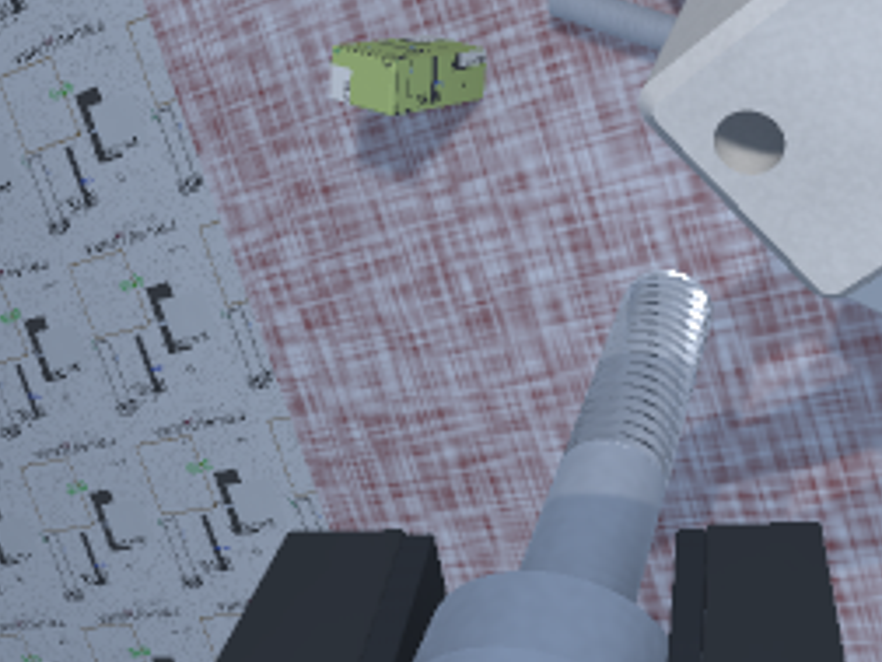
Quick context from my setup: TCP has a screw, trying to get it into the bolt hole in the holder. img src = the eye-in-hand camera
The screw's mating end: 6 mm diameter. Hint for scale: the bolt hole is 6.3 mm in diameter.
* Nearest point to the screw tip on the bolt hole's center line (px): x=696, y=336
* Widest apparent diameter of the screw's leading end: 89 px
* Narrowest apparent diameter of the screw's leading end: 70 px
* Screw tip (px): x=669, y=304
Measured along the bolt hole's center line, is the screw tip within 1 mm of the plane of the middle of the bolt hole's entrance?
No
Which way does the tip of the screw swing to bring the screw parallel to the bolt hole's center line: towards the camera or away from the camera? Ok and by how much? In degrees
Away, 1°
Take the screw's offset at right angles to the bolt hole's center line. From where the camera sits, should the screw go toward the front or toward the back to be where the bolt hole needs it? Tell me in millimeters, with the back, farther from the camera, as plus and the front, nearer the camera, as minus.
+2.0 mm
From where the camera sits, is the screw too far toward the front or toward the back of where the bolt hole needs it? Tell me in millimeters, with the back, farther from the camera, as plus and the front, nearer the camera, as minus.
-2.0 mm
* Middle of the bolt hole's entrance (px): x=749, y=143
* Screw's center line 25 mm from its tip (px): x=565, y=623
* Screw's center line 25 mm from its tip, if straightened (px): x=569, y=618
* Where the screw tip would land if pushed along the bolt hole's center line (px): x=728, y=116
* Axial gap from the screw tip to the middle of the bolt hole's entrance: 27.7 mm
